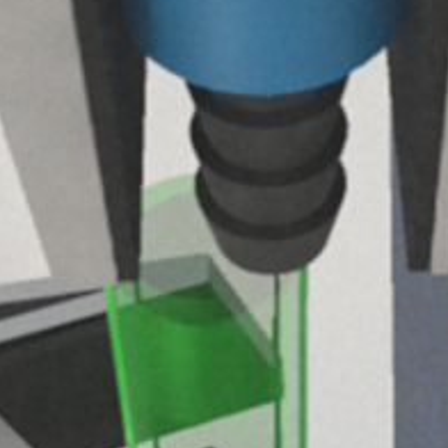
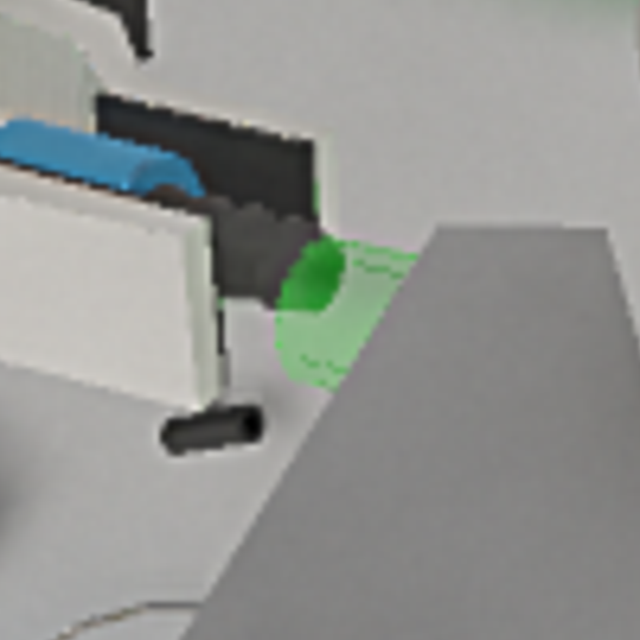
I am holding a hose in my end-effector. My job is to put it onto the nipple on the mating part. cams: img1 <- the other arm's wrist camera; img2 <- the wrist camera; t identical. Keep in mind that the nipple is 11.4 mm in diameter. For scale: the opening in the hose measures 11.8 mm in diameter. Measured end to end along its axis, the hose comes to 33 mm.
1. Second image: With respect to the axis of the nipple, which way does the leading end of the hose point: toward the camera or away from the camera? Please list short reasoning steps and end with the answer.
If it were straight, the hose would be seen about 62° from end-on
It's seen about 60° from end-on
Its rear end leans 62 - 60 = 2° toward the camera, so its leading end points away from the camera
Answer: away
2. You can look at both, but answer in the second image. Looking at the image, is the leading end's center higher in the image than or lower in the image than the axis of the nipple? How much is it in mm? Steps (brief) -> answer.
Leading end at x=317, y=309, nipple at x=324, y=274
Gap along the axis ≈ 2.3 mm
Pushed straight on, it lands at x=298, y=304
Its miss has a component of 35.2 px down in the image
Scale that way ≈ 8.92 px/mm
Offset = 35.2 / 8.92 = 3.9 mm
Answer: lower, 3.9 mm
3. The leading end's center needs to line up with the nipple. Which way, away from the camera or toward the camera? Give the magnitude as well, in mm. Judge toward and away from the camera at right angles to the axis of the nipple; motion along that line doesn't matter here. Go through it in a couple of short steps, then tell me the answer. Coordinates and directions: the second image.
The second image: leading end at x=317, y=309, nipple at x=324, y=274
The first image: leading end at x=203, y=242, nipple at x=272, y=230
Let g be the gap along the axis, d the offset away from the second image's camera, and s the offset downward in the second image
s ≈ 3.9 mm
In the second image it looks 0.2 mm out along the axis: 0.88 g + 0.47 d - 0.01 s = 0.2
In the first image it looks -5.4 mm across the axis (right is positive): 0.81 d - 0.59 s = -5.4
Solving: g = 2.3 mm, d = -3.8 mm
Answer: away, 3.8 mm
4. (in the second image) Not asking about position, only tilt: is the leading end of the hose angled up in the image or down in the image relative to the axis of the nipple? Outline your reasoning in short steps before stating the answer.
Leading end at x=317, y=309
10 mm back along its center line: x=396, y=327
If it were straight, that would be at x=397, y=331
The difference has a component of 3.6 px up in the image
At about 9.28 px/mm, that's 3.6 / 9.28 = 0.4 mm
Its rear end leans asin(0.4 / 10) = 2° that way, so its leading end points down in the image
Answer: down
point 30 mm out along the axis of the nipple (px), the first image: x=279, y=441
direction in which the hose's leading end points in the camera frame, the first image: [-0.03, -0.64, -0.77]
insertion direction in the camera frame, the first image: [-0.03, -0.60, -0.80]
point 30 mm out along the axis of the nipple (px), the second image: x=568, y=340
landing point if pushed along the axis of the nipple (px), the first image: x=201, y=223
